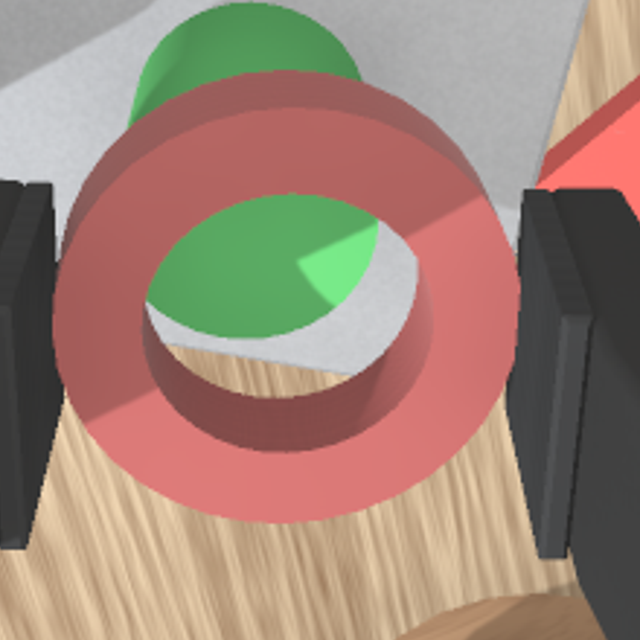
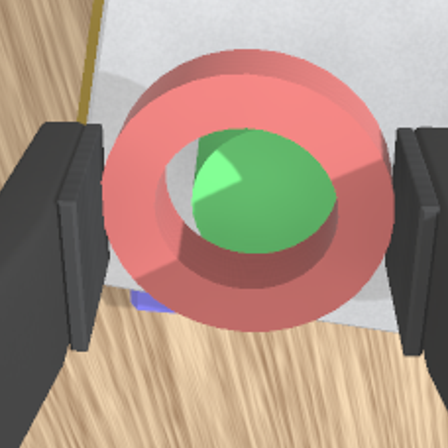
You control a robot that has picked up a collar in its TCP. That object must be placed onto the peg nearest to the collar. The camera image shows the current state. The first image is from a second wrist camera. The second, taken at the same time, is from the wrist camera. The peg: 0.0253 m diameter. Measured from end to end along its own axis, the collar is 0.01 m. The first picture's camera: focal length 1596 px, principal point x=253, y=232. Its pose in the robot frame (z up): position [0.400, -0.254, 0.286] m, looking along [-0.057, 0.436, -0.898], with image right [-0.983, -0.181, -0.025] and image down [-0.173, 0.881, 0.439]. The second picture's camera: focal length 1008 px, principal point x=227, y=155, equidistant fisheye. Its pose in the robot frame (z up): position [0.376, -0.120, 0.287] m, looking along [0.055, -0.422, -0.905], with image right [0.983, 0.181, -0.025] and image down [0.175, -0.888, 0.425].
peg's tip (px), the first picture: x=243, y=221
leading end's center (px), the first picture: x=280, y=278
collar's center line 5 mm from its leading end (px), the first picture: x=284, y=303
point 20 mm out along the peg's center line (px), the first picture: x=235, y=327
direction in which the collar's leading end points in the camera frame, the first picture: [-0.05, -0.42, 0.91]
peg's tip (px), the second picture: x=274, y=203
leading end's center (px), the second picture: x=251, y=179
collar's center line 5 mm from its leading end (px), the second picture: x=248, y=195
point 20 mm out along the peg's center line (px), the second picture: x=277, y=273
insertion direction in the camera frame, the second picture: [0.03, -0.42, 0.90]
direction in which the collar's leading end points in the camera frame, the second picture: [0.10, -0.44, 0.89]
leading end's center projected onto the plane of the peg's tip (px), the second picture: x=251, y=174
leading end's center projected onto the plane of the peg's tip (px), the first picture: x=280, y=269
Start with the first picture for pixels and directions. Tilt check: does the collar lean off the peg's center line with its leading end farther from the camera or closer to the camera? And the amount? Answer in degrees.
farther, 1.4 degrees
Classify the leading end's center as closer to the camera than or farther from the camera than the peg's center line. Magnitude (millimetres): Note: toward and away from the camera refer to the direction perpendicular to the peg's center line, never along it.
farther, 4.8 mm
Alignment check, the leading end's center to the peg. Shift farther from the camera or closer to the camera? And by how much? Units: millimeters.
closer, 4.8 mm
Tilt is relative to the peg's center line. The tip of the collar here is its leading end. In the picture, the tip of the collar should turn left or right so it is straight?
right
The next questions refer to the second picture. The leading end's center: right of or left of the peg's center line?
left
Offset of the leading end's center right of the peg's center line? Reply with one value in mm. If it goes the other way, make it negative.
-3.4
